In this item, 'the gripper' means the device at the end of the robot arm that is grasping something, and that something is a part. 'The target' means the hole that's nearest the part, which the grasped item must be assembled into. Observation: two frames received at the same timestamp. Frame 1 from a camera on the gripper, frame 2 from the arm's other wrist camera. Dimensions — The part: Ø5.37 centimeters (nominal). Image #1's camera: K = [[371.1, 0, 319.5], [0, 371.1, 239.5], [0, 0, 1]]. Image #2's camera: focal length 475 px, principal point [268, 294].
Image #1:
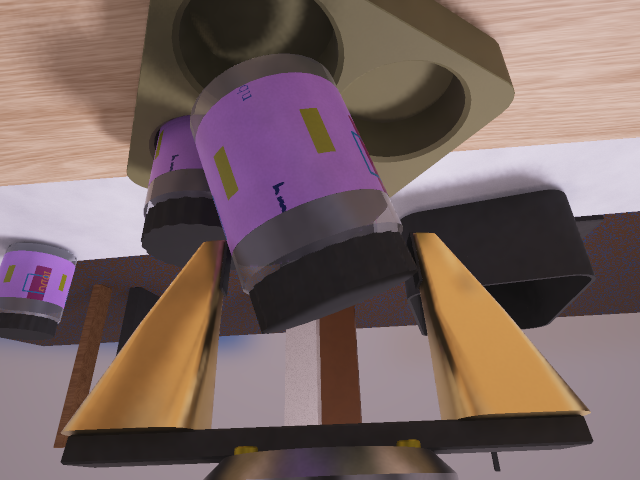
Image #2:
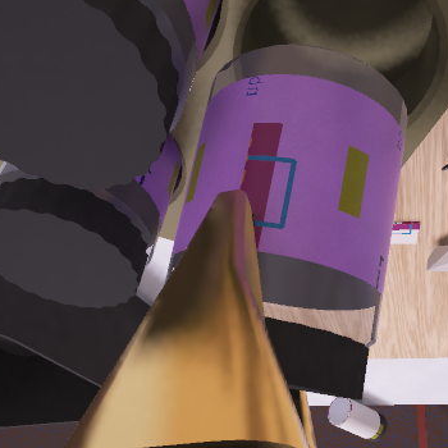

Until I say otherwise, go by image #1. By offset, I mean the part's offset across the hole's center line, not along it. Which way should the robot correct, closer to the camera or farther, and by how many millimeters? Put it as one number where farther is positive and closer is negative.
-7.0 mm
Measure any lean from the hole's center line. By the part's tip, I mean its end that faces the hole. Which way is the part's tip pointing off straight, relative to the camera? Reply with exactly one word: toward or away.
toward
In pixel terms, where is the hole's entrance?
[260, 61]
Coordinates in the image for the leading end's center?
[264, 110]
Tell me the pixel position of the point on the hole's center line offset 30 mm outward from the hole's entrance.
[256, 124]
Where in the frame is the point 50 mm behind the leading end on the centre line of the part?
[312, 232]
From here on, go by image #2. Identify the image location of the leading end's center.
[308, 110]
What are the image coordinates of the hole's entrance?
[336, 70]
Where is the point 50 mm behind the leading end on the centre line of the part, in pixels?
[275, 284]
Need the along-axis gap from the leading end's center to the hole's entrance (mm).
16.4 mm
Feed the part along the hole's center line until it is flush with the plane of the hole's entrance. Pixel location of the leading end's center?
[311, 75]
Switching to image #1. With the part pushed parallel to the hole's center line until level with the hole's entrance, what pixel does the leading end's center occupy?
[265, 77]
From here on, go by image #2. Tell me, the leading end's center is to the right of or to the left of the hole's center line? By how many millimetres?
Left, 7.1 mm
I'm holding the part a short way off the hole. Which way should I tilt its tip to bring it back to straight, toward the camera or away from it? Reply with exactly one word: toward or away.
away
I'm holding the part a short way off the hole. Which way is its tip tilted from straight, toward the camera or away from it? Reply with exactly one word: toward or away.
toward
